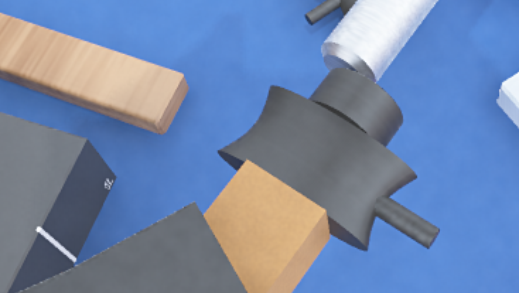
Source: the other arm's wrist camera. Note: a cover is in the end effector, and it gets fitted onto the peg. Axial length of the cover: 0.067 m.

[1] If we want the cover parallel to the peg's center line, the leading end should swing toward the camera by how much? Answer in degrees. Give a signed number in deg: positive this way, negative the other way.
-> 0.0
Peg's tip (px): [343, 71]
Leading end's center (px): [366, 97]
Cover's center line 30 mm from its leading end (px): [269, 227]
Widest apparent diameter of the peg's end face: 48 px
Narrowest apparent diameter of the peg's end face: 19 px
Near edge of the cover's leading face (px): [377, 83]
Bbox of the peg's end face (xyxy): [323, 54, 363, 87]
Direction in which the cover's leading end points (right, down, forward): [0.56, -0.74, 0.37]
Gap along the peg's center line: 0.21 cm
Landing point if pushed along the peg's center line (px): [372, 89]
